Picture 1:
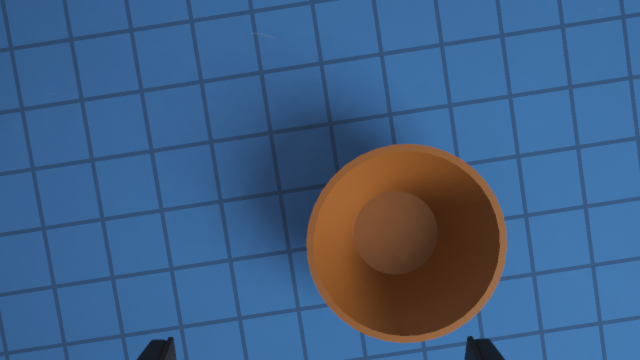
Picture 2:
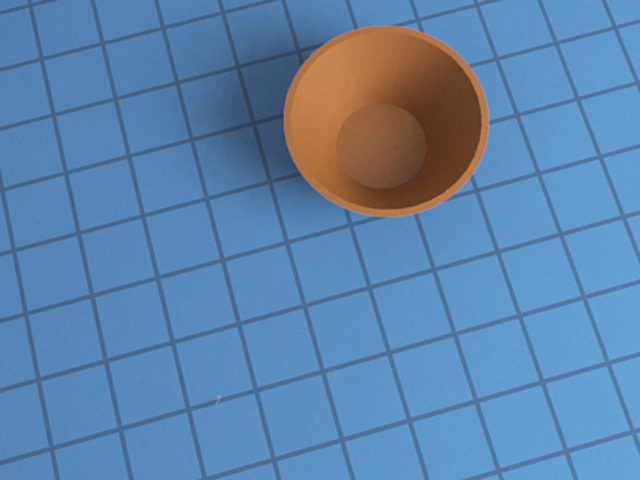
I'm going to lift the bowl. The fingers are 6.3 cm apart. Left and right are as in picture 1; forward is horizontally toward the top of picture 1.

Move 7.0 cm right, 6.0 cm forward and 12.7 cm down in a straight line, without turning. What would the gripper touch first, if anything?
Nothing
